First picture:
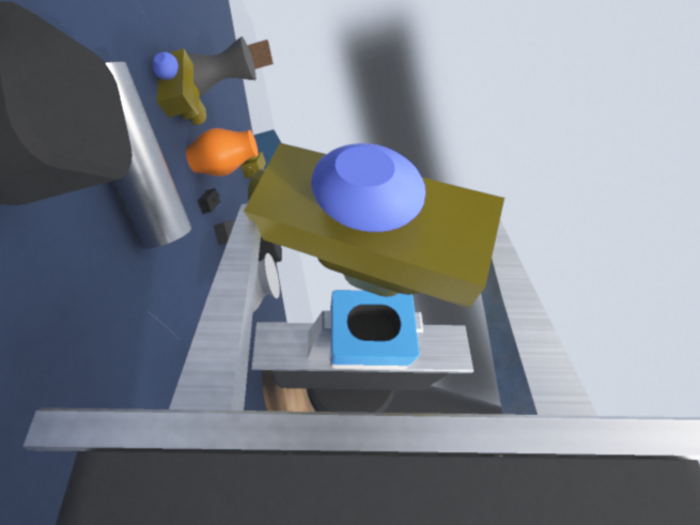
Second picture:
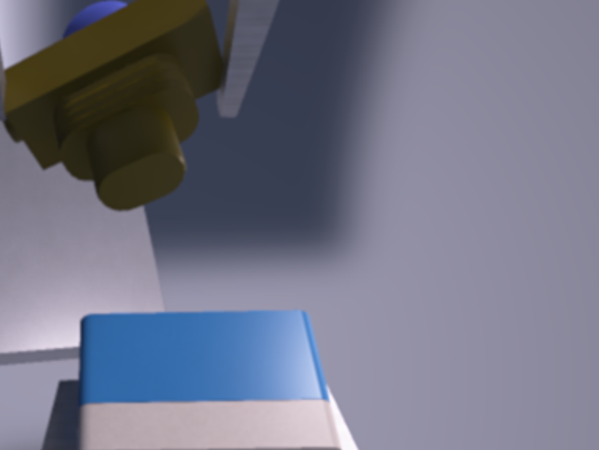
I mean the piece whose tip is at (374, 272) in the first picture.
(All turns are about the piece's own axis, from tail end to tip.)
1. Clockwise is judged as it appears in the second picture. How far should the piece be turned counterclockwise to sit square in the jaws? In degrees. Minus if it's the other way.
-21.2
